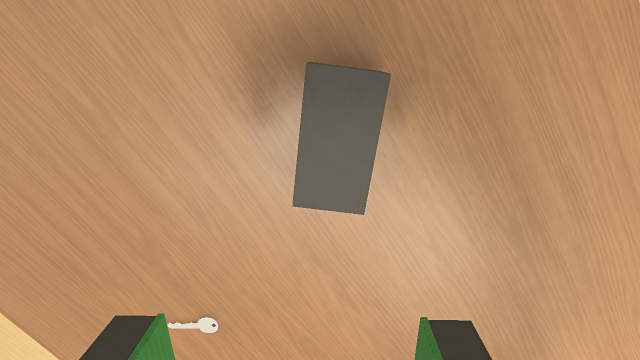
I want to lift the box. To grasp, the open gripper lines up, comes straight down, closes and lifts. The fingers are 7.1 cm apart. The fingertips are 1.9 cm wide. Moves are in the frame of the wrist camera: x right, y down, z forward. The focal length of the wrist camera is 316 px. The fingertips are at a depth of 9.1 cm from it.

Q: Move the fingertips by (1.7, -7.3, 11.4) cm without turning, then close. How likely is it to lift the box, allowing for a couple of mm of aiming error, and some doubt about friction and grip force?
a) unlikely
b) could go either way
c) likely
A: c

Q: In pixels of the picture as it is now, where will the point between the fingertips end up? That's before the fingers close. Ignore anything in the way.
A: (333, 138)

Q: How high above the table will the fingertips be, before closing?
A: 2.4 cm
